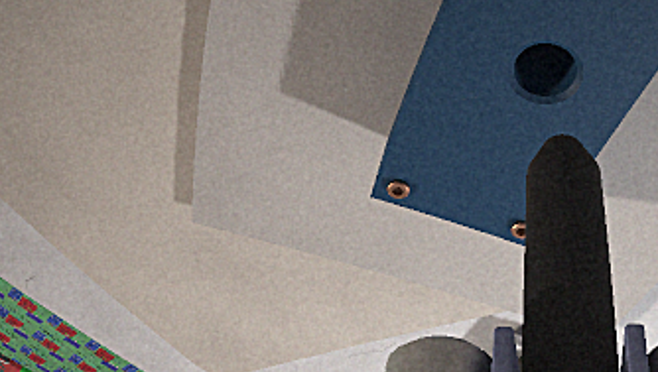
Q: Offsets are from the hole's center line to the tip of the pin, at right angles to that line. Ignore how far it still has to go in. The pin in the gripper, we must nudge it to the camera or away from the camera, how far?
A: To the camera, 3 mm.
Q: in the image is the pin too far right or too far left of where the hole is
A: too far right
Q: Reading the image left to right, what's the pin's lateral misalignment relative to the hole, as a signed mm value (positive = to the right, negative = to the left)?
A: +3 mm
